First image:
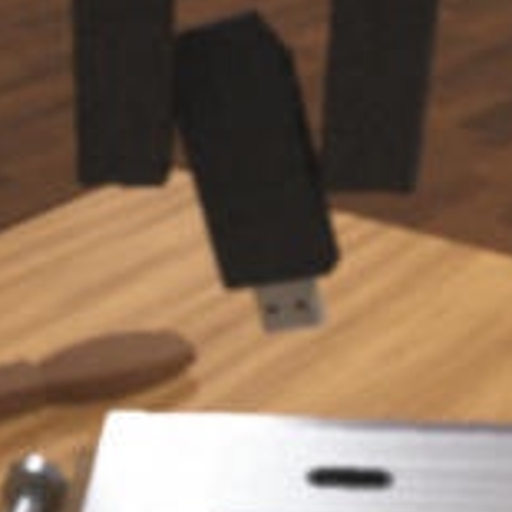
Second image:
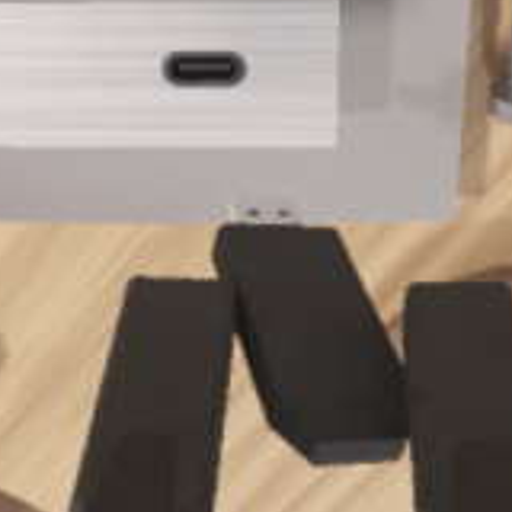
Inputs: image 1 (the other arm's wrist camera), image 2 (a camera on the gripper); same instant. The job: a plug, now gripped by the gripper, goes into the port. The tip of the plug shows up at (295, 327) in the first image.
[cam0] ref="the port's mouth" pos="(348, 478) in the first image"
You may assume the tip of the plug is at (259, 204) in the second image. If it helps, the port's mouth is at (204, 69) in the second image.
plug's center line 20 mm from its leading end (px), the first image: (256, 179)
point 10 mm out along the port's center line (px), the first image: (351, 410)
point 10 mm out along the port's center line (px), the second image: (200, 105)
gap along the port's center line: 16 mm
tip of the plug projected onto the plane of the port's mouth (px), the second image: (259, 138)
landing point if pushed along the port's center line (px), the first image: (294, 434)

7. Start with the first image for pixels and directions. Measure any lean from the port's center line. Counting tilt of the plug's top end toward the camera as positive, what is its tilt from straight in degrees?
-6°

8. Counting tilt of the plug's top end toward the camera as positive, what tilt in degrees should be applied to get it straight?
6°

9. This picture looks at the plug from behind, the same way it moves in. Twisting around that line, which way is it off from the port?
Clockwise.

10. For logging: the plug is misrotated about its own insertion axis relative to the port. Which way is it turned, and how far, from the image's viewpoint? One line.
clockwise 13 degrees

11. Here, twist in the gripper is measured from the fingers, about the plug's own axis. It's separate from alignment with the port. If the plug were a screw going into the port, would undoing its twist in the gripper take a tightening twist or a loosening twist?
It would take a loosening twist of 14 degrees.

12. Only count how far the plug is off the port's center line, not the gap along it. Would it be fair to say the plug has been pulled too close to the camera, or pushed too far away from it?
pushed

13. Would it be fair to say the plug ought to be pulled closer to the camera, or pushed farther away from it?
pulled

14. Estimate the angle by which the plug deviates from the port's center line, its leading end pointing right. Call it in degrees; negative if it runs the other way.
14

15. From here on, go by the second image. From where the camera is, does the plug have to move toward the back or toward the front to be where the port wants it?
front

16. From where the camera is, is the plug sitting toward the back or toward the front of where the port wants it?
back
